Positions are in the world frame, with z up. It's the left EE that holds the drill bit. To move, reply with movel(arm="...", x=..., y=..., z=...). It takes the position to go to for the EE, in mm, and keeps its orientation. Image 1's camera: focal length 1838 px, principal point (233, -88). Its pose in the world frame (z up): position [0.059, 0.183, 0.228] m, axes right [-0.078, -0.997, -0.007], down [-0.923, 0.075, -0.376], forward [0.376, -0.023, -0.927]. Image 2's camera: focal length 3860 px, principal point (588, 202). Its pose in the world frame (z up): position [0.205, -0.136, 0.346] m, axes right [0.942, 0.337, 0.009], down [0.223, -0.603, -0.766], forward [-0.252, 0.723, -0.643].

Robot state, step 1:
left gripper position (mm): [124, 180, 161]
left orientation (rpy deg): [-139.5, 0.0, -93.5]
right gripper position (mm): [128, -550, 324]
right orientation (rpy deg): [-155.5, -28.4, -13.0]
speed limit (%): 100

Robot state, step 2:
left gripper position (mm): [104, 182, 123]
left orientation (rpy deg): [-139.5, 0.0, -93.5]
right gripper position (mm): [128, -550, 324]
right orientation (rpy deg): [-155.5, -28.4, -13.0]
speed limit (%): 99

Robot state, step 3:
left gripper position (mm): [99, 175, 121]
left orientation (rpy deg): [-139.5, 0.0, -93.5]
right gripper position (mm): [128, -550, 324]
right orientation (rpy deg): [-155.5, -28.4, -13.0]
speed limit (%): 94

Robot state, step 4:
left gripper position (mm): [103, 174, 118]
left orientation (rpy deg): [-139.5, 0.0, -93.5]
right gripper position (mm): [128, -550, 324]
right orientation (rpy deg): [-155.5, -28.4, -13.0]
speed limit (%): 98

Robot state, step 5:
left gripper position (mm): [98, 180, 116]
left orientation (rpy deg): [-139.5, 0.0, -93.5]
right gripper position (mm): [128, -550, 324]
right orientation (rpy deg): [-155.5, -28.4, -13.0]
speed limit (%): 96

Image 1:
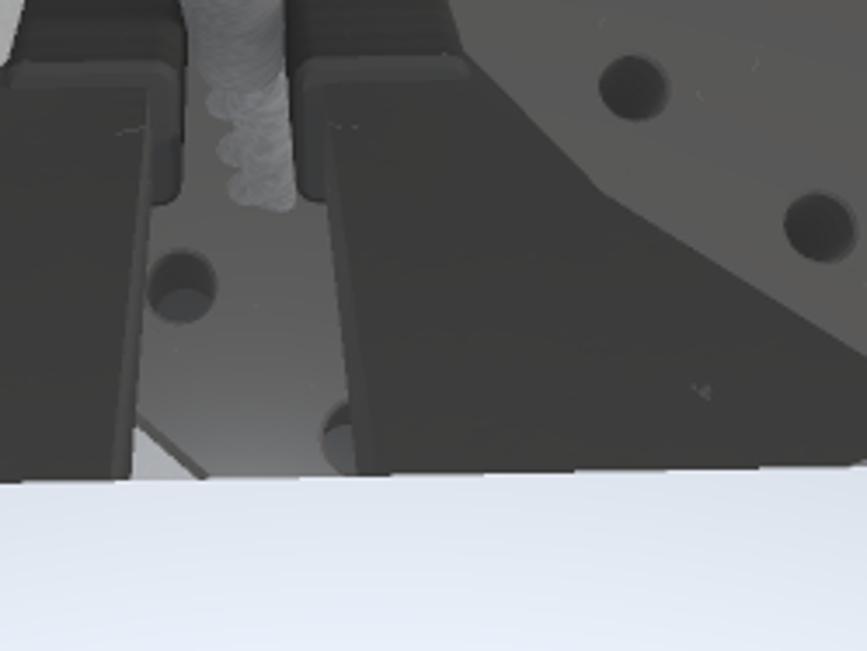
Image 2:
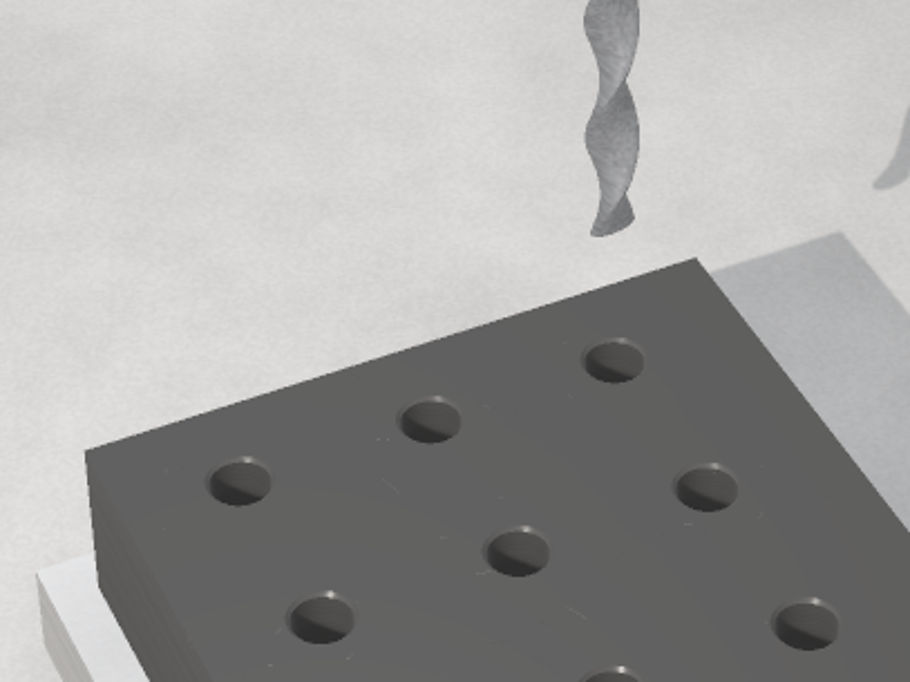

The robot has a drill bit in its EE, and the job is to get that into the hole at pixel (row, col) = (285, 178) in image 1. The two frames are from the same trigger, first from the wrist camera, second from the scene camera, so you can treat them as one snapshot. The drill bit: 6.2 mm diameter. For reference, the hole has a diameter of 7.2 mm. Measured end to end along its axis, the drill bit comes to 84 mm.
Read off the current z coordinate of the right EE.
324 mm

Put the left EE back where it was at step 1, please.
movel(arm="left", x=124, y=180, z=161)

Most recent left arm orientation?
[-139.5, 0.0, -93.5]
